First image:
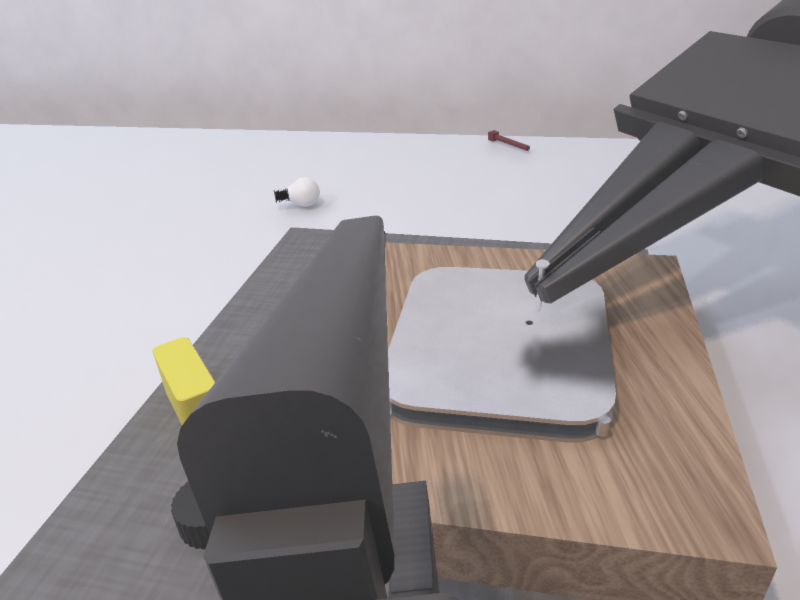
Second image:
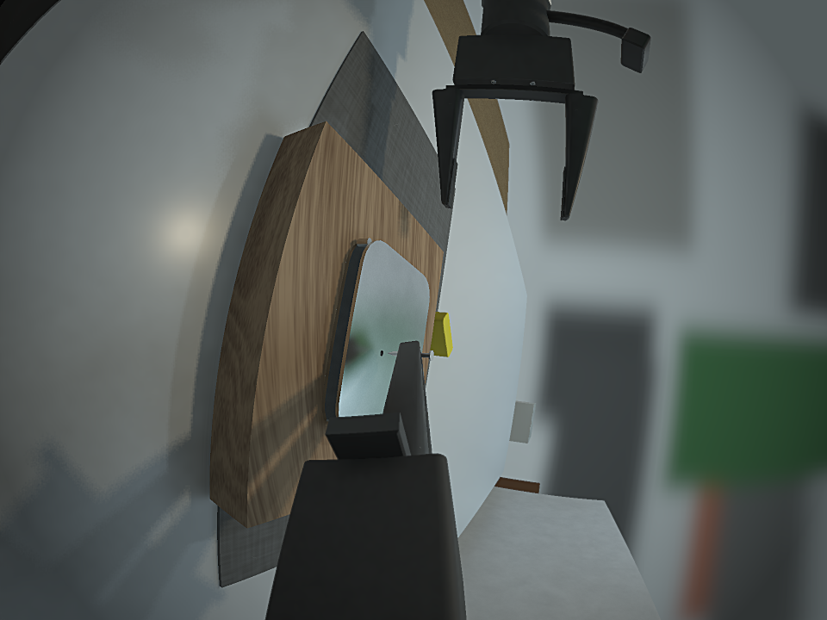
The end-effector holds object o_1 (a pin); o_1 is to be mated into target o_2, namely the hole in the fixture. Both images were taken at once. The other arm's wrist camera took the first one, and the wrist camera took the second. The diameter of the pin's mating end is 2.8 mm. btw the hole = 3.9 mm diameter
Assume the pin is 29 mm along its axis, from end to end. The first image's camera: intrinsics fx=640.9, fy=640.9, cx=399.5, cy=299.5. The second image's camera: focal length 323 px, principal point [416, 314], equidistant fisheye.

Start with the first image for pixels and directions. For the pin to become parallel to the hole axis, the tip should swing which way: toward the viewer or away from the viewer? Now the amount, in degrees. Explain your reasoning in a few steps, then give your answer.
If it were straight, the pin would be seen about 56° from end-on
It's seen about 52° from end-on
Its tail end leans 56 - 52 = 4° toward the viewer, so its tip points away from the viewer
Answer: 4° toward
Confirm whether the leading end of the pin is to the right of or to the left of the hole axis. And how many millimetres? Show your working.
Tip at [537, 312], hole at [529, 322]
Gap along the axis ≈ 6.5 mm
Pushed straight in, it lands at [537, 323]
Its miss has a component of 7.8 px to the right
Scale that way ≈ 2.05 px/mm
Offset = 7.8 / 2.05 = 3.8 mm
Answer: 3.8 mm right
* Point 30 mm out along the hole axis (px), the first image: [532, 270]
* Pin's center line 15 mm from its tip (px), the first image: [540, 288]
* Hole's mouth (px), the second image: [381, 353]
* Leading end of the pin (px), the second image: [387, 353]
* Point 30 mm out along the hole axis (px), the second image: [425, 359]
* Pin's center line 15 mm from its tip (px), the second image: [409, 354]
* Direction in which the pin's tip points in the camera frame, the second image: [-0.91, 0.00, 0.41]
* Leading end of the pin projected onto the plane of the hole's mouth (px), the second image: [378, 351]
